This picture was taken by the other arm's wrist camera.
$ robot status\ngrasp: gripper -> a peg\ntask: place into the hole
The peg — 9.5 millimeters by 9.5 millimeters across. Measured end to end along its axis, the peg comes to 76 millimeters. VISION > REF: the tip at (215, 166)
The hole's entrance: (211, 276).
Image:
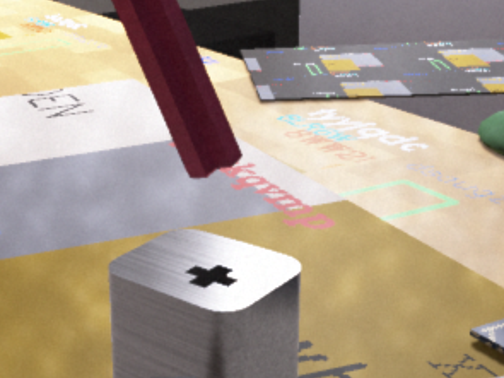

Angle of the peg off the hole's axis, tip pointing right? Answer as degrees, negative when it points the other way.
22

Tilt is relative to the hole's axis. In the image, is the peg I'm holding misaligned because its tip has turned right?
Yes

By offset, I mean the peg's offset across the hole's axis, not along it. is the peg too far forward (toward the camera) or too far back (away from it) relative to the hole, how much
too far forward, 11.2 mm

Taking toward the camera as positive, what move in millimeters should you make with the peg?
-11.2 mm

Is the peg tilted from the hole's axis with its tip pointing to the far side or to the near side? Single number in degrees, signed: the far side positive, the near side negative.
-2

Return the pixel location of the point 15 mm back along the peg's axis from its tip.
(180, 85)

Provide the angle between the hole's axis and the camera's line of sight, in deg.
64°

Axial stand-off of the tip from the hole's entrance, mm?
25.6 mm

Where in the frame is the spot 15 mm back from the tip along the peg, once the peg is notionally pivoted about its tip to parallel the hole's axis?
(215, 78)

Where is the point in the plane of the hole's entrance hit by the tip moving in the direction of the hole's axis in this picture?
(215, 304)

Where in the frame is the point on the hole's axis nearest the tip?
(211, 145)
